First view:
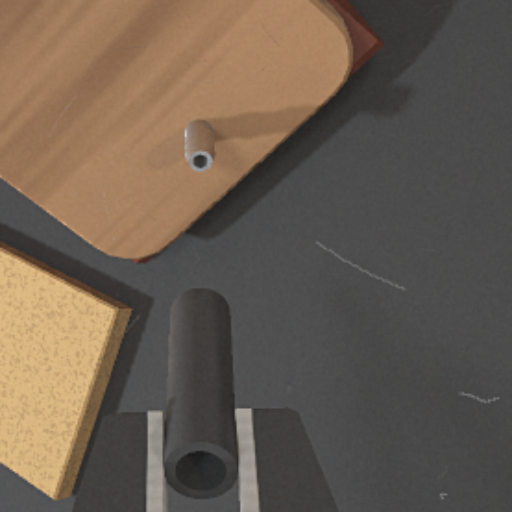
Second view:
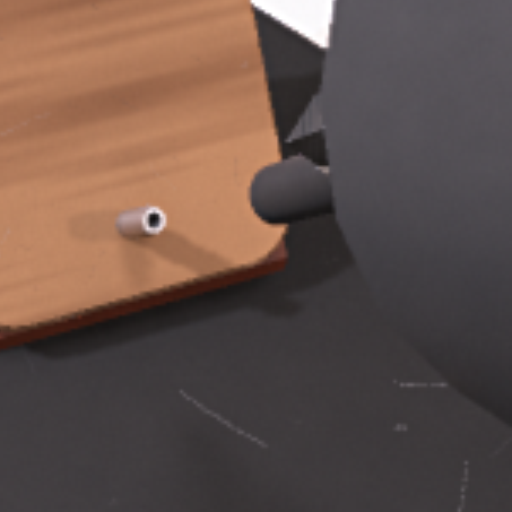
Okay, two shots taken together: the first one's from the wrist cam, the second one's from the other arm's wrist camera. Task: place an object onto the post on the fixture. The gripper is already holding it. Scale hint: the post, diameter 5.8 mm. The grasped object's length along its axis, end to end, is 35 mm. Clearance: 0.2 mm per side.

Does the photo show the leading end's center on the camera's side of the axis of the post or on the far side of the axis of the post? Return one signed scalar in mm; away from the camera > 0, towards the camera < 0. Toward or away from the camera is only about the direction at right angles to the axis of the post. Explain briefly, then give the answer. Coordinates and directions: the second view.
The second view: leading end at (275, 195), post at (154, 220)
The first view: leading end at (200, 312), post at (200, 161)
Let g be the gap along the axis, d the offset away from the second view's camera, and s the offset downward in the second view
s ≈ -1.1 mm
In the second view it looks 18.2 mm out along the axis: 0.39 g + 0.92 d + 0.01 s = 18.2
In the first view it looks 22.8 mm out along the axis: 0.48 g - 0.55 d + 0.68 s = 22.8
Solving: g = 48.3 mm, d = -0.7 mm
Answer: -0.7
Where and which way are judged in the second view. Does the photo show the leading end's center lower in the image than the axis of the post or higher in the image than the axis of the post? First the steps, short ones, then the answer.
Leading end at (275, 195), post at (154, 220)
Gap along the axis ≈ 48.1 mm
Pushed straight on, it lands at (151, 215)
Its miss has a component of 5.9 px up in the image
Scale that way ≈ 5.51 px/mm
Offset = 5.9 / 5.51 = 1.1 mm
Answer: Higher
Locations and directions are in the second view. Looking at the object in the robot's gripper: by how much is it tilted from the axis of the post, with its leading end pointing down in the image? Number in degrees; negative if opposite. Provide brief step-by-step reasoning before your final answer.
Leading end at (275, 195)
10 mm back along its center line: (310, 184)
If it were straight, that would be at (309, 189)
The difference has a component of 4.6 px up in the image
At about 7.25 px/mm, that's 4.6 / 7.25 = 0.6 mm
Its rear end leans asin(0.6 / 10) = 3° that way, so its leading end points down in the image
Answer: 3
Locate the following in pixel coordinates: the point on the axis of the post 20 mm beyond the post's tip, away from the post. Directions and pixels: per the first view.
(202, 216)
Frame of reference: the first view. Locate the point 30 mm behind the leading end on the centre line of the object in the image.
(200, 445)
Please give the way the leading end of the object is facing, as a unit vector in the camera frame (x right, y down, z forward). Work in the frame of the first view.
[0.08, -0.45, 0.89]
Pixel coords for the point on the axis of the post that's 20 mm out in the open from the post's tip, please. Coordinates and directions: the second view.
(199, 213)
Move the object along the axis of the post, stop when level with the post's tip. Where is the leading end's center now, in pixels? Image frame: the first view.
(195, 159)
